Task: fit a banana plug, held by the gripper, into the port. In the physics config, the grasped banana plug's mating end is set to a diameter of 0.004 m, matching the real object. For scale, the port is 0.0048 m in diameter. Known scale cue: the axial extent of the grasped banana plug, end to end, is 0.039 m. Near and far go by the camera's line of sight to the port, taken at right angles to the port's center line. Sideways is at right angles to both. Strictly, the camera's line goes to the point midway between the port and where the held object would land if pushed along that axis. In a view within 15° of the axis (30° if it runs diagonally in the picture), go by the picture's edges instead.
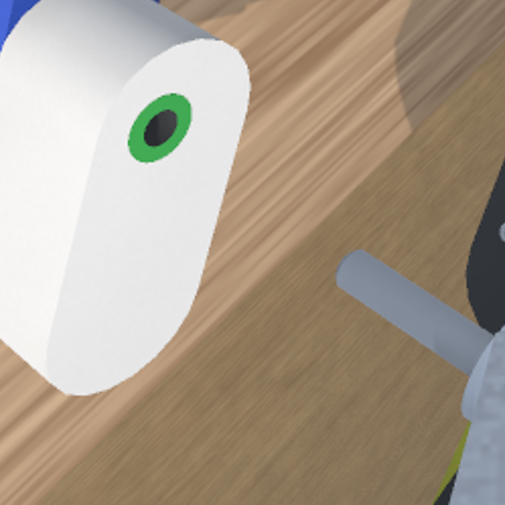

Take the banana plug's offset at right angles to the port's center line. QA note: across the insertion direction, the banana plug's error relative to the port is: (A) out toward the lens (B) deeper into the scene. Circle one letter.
A
